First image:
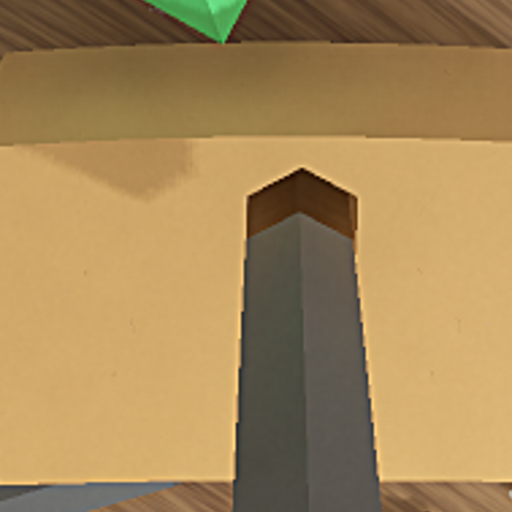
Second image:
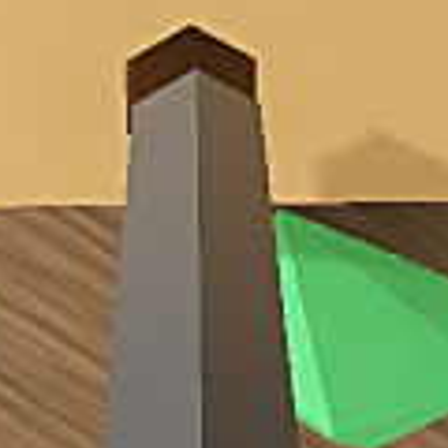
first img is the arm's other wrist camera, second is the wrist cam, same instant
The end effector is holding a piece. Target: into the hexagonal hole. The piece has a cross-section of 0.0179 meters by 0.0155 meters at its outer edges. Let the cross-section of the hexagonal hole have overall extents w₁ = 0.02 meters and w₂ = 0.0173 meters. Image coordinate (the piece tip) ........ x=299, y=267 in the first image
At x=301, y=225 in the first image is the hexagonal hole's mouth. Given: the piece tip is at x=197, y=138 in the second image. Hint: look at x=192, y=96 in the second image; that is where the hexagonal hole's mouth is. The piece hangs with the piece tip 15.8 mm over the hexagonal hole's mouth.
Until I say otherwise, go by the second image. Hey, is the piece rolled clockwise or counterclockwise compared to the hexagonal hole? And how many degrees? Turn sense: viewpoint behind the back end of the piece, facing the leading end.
0.0 deg
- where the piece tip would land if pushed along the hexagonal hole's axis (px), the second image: x=197, y=98
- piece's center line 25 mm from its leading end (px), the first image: x=301, y=348
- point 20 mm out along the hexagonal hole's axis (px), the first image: x=304, y=280
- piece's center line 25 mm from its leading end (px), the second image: x=198, y=215
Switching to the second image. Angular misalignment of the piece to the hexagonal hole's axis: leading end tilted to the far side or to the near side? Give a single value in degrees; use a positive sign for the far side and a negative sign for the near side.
+0.1
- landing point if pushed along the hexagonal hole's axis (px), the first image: x=297, y=224
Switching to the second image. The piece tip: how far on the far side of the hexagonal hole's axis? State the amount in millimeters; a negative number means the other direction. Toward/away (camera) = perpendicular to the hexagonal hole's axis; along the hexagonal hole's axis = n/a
0
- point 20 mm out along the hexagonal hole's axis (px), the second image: x=191, y=149
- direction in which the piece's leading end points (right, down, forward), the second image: [0.00, -0.38, 0.93]
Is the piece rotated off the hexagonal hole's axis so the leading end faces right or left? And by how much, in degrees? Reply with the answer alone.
left, 0.4 deg
